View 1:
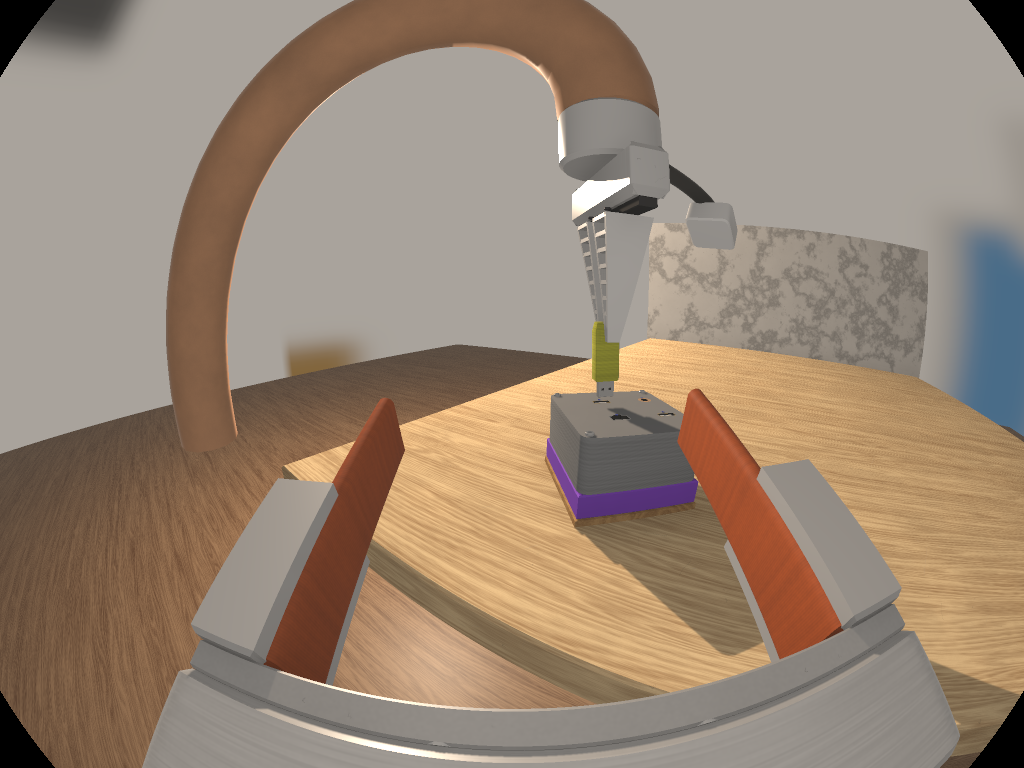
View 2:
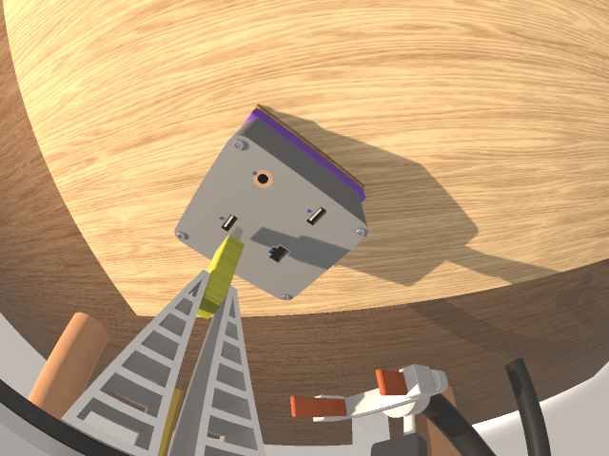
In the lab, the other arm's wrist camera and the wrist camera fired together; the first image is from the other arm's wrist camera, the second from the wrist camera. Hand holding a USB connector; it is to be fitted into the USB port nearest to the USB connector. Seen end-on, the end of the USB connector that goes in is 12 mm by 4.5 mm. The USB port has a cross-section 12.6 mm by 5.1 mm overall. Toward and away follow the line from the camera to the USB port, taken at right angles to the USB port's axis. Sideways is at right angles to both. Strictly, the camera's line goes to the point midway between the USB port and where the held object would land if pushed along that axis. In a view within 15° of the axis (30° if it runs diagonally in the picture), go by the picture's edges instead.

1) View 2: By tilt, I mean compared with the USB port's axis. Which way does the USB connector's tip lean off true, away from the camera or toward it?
Toward

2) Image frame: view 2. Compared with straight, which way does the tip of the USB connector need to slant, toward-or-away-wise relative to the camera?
Away from the camera

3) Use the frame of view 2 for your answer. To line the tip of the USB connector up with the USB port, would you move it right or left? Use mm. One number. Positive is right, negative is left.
-6.0

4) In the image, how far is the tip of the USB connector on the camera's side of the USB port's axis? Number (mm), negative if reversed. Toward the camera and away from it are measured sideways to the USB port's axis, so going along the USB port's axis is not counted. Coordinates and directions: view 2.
-1.0
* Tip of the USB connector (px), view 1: [604, 396]
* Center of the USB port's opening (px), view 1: [601, 402]
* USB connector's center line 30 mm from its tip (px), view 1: [605, 355]
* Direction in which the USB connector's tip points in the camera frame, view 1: [0.04, 0.97, 0.24]
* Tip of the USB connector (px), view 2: [235, 234]
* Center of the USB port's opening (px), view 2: [229, 223]
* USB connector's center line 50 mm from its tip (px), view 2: [207, 302]
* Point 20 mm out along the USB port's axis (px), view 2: [219, 244]
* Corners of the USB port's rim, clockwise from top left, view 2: [230, 213], [238, 218], [227, 231], [220, 227]
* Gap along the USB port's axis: 6.3 mm
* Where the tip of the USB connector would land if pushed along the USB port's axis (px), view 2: [238, 228]
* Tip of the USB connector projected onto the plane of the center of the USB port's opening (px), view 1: [604, 404]

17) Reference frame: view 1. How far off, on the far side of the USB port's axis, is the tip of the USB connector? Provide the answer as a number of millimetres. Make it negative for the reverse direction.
-5.6

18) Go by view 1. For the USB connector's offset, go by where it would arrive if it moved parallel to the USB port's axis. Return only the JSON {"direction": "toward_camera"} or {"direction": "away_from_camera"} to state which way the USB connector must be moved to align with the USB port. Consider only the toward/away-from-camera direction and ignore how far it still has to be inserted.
{"direction": "away_from_camera"}
